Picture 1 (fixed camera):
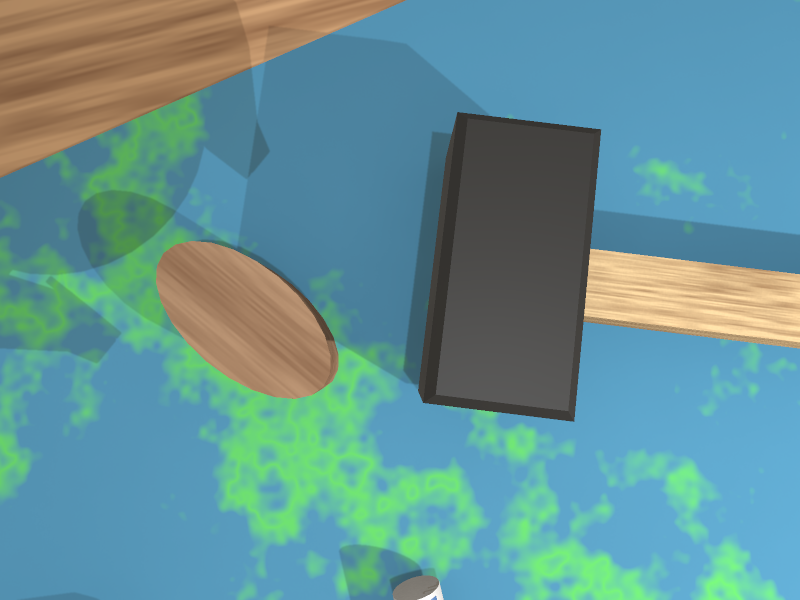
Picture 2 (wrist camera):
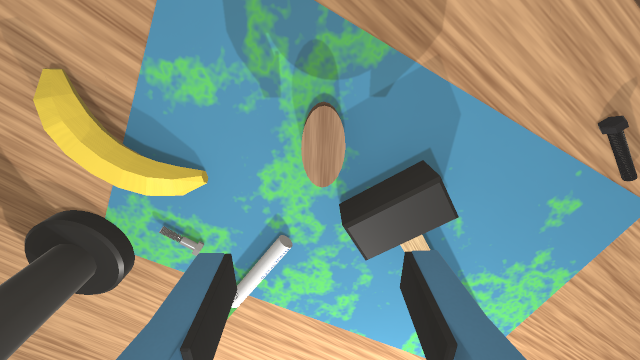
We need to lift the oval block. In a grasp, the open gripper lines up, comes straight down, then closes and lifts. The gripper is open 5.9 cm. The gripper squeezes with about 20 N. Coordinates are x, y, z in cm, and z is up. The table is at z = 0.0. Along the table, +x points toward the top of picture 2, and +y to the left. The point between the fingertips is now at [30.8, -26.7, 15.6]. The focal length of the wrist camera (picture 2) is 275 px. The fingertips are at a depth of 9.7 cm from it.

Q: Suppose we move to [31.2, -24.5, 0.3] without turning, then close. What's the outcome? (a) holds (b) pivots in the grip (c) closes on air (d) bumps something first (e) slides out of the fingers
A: d
